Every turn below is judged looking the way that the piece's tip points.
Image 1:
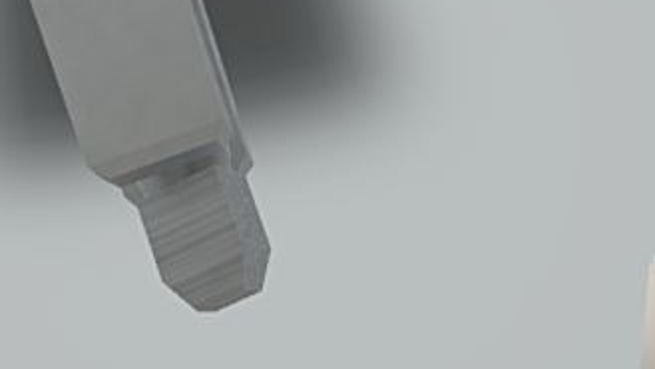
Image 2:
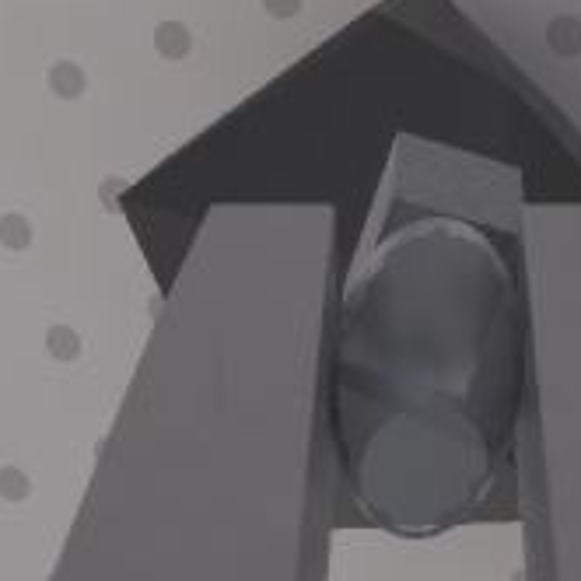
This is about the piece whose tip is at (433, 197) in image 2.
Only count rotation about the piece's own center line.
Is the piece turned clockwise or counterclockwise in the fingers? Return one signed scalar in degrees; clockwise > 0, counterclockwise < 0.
18
